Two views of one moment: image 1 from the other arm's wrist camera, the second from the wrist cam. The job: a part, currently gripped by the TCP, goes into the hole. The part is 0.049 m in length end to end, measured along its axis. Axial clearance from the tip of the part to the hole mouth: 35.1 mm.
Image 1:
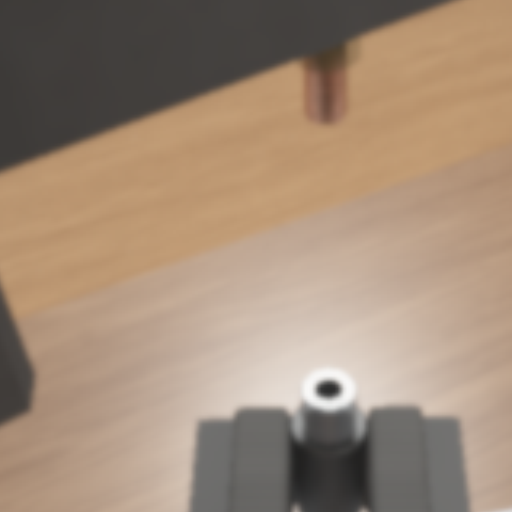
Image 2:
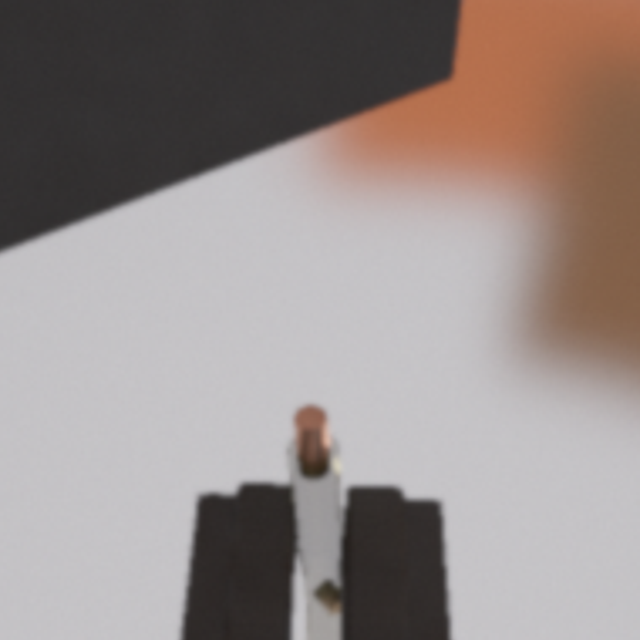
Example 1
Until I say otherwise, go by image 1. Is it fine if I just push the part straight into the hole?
Yes. It's lined up and straight, so push it straight in.
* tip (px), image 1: (325, 114)
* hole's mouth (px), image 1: (328, 388)
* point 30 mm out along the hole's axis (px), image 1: (326, 166)
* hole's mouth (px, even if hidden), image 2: (285, 82)
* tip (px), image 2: (310, 416)
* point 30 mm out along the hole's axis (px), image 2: (307, 381)
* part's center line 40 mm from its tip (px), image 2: (324, 611)
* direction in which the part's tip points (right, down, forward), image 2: [-0.03, -0.56, -0.82]
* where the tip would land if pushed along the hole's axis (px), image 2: (285, 82)
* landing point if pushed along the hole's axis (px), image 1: (328, 388)

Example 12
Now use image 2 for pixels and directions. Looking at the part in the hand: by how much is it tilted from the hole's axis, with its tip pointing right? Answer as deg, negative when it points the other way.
0.0
